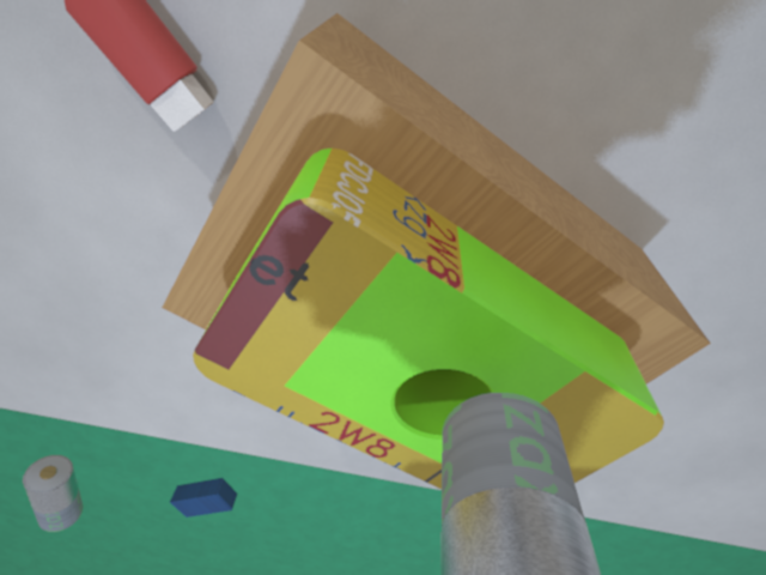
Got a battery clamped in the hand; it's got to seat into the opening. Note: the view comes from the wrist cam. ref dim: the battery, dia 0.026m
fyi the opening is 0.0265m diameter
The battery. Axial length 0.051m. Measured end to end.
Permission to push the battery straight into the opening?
No. Swing the battery's rear end 7.4 degrees away from the viewer, pivoting on its leading end. Shift the battery 0.013 m to the left and 0.007 m away from the viewer. Then guide it straight in.
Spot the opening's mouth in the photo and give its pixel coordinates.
(443, 406)
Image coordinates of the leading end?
(499, 435)
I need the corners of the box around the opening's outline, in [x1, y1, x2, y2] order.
[393, 371, 494, 437]
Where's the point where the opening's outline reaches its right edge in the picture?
(494, 403)
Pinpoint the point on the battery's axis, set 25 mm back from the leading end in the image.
(513, 539)
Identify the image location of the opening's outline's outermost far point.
(447, 437)
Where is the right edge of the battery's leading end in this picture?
(559, 434)
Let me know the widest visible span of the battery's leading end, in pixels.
116 px
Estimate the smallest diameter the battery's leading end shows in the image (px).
83 px
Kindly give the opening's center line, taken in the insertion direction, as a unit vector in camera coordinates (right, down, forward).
[0.07, -0.58, 0.81]
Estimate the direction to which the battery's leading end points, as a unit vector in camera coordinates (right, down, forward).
[0.12, -0.47, 0.87]
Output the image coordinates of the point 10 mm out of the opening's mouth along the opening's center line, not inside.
(444, 438)
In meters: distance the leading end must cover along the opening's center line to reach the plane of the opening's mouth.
0.015 m
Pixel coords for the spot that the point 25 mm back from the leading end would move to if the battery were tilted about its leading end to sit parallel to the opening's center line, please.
(517, 549)
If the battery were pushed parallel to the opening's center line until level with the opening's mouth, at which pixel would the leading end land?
(491, 386)
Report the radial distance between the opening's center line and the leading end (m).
0.014 m
